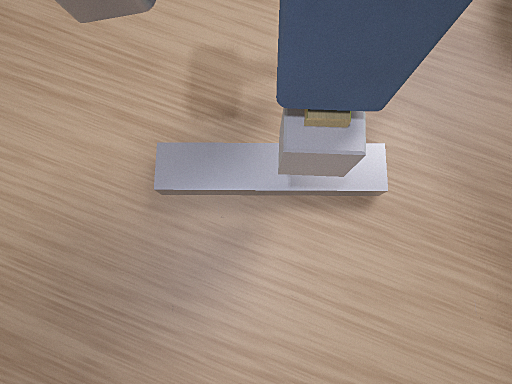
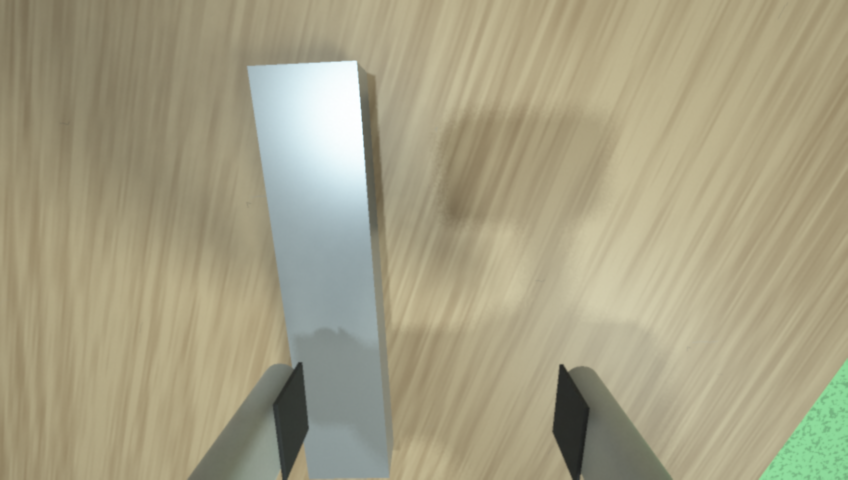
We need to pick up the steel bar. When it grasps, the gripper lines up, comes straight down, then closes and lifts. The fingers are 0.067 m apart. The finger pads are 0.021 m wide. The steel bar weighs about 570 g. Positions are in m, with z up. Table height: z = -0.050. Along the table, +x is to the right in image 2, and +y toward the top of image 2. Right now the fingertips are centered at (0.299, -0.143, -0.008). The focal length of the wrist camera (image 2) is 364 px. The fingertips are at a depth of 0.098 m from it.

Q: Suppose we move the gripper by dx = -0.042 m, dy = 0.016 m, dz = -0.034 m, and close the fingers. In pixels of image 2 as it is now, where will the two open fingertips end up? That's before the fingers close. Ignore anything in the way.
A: (216, 290) and (405, 291)

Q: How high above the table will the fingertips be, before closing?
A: 0.008 m

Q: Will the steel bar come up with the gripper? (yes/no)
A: yes
